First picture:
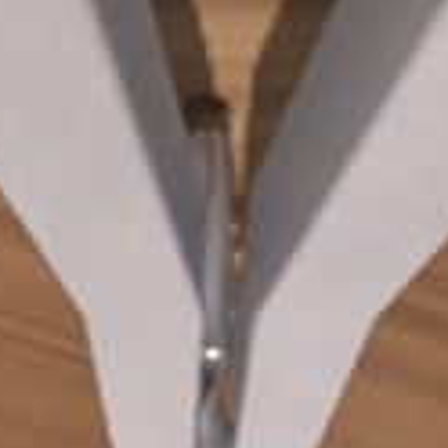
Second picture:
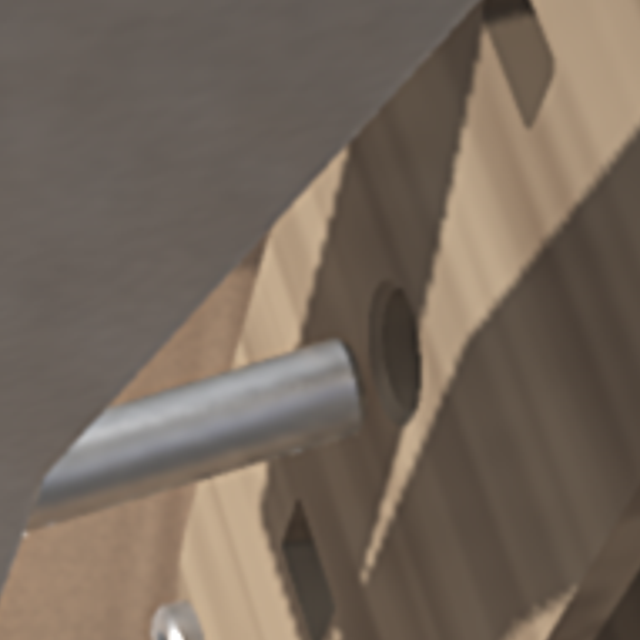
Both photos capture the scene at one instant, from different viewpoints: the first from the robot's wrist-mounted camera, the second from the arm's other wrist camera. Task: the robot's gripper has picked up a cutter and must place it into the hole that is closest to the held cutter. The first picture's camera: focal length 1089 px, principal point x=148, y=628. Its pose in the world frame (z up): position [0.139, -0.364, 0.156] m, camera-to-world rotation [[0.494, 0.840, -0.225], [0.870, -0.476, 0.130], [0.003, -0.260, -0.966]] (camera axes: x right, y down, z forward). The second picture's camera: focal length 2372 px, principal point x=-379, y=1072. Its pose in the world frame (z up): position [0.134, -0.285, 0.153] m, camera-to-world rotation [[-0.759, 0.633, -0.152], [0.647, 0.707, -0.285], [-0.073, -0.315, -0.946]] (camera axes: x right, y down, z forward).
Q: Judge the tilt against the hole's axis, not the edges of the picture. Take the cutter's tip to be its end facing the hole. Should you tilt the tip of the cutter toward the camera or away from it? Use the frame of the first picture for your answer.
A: away
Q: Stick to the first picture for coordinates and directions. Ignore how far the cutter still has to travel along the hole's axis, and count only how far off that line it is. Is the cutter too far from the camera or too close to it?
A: Too far from the camera, by 1 mm.
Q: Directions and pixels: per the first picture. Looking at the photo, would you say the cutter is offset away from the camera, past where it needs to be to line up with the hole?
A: Yes
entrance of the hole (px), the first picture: x=204, y=117
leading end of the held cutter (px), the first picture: x=209, y=137
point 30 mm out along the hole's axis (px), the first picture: x=208, y=365
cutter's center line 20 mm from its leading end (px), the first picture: x=212, y=313
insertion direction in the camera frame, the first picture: [0.00, -0.97, 0.26]
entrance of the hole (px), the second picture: x=394, y=353
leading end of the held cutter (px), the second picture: x=355, y=383
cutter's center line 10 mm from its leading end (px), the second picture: x=145, y=447
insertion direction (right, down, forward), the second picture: [0.98, -0.20, -0.01]
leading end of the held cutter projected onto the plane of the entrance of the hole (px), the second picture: x=393, y=375
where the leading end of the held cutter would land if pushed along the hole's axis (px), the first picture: x=209, y=123
